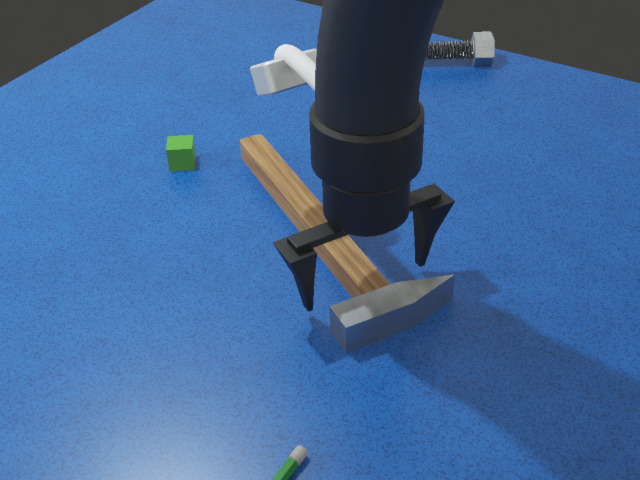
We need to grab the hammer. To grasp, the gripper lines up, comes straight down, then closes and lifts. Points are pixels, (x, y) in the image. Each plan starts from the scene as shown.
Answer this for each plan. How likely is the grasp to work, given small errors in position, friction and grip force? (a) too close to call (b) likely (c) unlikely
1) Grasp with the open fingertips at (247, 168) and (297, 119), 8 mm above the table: c
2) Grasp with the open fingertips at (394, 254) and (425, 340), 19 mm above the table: b
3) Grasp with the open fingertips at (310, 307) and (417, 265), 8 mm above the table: b
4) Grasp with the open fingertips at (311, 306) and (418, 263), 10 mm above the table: b
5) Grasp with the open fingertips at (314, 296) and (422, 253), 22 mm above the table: c
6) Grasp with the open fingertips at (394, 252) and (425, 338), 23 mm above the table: a
